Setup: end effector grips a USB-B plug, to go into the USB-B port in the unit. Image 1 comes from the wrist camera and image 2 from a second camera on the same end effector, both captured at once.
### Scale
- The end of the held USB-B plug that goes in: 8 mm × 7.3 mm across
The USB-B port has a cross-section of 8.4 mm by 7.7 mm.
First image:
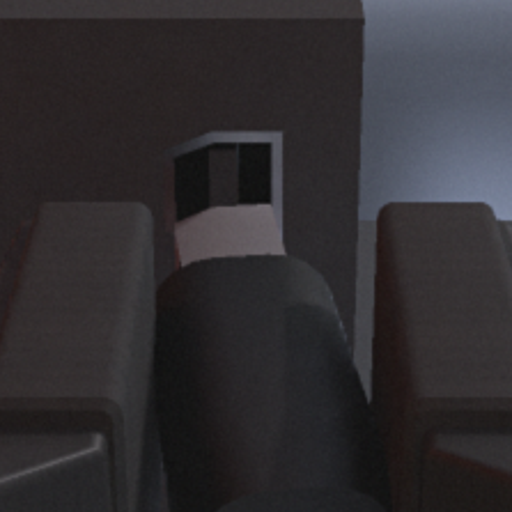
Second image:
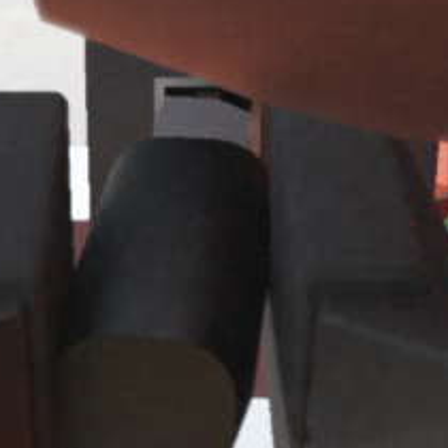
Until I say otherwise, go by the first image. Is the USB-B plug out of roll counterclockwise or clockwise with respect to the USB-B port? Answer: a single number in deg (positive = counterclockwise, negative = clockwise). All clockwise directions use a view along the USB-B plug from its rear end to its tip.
0
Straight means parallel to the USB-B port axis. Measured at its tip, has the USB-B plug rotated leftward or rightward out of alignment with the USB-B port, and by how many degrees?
Leftward, 7°
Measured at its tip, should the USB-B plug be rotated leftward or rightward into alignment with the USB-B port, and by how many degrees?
Rightward, 7°
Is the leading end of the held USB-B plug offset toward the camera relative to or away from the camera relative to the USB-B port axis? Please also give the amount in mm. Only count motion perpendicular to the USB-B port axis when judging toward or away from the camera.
away, 2.0 mm
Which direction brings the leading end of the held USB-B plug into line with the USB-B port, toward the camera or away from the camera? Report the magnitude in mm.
toward, 2.0 mm
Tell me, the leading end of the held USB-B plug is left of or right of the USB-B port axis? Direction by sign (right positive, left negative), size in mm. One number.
+0.2
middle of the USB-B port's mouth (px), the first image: [223, 191]
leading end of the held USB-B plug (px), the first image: [222, 252]
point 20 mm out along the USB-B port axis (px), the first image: [216, 318]
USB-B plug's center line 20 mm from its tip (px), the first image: [254, 393]
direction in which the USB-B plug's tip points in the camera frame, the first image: [-0.13, -0.48, 0.87]
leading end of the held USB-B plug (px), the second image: [208, 140]
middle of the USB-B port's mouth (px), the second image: [207, 129]
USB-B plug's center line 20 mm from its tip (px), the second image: [179, 260]
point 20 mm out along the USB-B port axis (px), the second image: [213, 240]
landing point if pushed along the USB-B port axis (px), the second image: [206, 108]
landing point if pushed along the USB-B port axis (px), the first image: [224, 214]
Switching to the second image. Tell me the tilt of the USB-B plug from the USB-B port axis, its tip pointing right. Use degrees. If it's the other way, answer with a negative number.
+7
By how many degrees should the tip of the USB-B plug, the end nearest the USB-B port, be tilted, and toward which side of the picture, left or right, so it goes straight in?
7° to the left
